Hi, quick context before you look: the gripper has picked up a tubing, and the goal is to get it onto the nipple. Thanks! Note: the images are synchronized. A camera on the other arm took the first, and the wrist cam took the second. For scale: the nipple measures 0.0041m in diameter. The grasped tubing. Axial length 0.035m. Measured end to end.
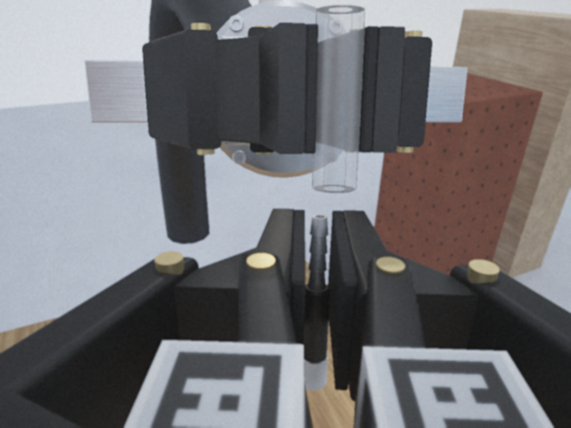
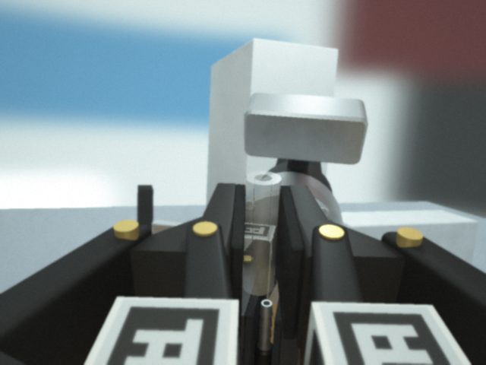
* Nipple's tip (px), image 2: [266, 303]
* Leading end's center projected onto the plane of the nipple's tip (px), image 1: [332, 216]
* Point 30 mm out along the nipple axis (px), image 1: [326, 68]
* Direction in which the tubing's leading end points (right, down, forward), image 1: [-0.01, 0.97, 0.26]

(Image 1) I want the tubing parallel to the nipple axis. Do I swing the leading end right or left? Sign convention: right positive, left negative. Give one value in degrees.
-1
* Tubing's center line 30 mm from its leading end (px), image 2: [262, 193]
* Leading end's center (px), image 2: [258, 285]
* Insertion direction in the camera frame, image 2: [-0.02, 0.94, 0.35]
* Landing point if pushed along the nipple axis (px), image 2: [257, 302]
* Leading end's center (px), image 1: [334, 188]

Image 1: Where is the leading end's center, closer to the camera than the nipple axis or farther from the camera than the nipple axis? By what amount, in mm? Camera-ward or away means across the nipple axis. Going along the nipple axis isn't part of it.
Farther, 1 mm
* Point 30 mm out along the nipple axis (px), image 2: [271, 213]
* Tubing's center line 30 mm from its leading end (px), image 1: [339, 35]

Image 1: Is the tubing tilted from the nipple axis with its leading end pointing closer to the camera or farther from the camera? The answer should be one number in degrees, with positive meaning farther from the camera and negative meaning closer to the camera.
-2

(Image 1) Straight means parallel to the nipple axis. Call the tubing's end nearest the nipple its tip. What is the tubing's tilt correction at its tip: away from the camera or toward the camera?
The tip needs 2° away from the camera.

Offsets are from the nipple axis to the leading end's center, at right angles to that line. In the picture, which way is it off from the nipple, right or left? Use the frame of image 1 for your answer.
right

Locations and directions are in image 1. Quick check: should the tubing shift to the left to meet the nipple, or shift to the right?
It should shift to the left.
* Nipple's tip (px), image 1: [319, 216]
